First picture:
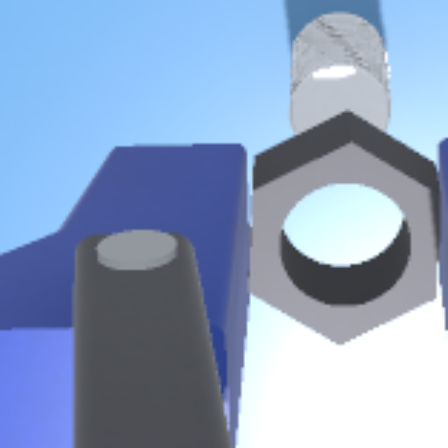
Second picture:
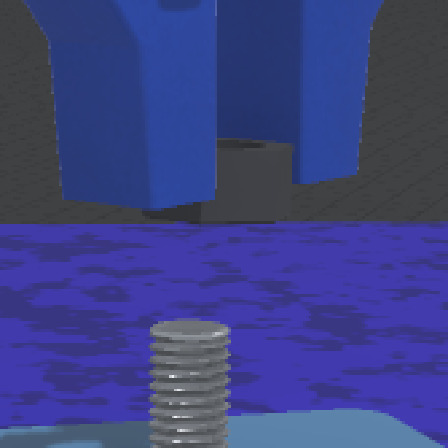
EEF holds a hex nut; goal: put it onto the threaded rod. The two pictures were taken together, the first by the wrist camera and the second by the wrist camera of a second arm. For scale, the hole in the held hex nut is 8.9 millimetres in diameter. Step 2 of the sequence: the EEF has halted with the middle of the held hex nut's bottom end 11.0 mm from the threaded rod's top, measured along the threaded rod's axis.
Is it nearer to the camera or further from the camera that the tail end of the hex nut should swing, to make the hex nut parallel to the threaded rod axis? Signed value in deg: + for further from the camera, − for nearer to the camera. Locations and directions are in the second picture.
-1
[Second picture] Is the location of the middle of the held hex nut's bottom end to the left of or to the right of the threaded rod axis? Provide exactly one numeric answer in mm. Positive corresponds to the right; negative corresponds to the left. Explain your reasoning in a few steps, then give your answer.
Leading end at [217, 216], threaded rod at [189, 327]
Gap along the axis ≈ 11.0 mm
Pushed straight on, it lands at [215, 331]
Its miss has a component of 26.0 px to the right
Scale that way ≈ 10.42 px/mm
Offset = 26.0 / 10.42 = 2.5 mm
Final answer: 2.5
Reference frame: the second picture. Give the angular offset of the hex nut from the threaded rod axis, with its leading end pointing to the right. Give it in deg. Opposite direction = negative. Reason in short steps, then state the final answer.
Leading end at [217, 216]
10 mm back along its center line: [220, 110]
If it were straight, that would be at [218, 110]
The difference has a component of 1.9 px to the right
At about 10.62 px/mm, that's 1.9 / 10.62 = 0.2 mm
Its tail end leans asin(0.2 / 10) = 1° that way, so its leading end points to the left
Final answer: -1
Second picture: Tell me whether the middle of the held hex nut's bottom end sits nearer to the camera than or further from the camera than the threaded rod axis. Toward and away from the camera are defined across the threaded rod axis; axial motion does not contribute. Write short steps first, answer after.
The second picture: leading end at [217, 216], threaded rod at [189, 327]
The first picture: leading end at [341, 207], threaded rod at [340, 112]
Let g be the gap along the axis, d the offset away from the second picture's camera, and s the offset to the right in the second picture
s ≈ 2.5 mm
In the second picture it looks 10.5 mm out along the axis: 0.98 g + 0.19 d = 10.5
In the first picture it looks 0.0 mm across the axis (right is positive): 0.78 d + 0.62 s = 0.0
Solving: g = 11.1 mm, d = -2.0 mm
Final answer: nearer
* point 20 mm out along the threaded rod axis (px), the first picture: [341, 214]
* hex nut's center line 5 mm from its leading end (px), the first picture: [344, 234]
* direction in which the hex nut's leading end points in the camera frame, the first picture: [-0.04, -0.23, 0.97]
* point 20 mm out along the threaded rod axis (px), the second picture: [191, 119]
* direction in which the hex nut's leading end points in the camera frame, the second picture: [-0.02, 0.99, 0.16]
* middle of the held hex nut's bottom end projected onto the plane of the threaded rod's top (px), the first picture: [341, 151]
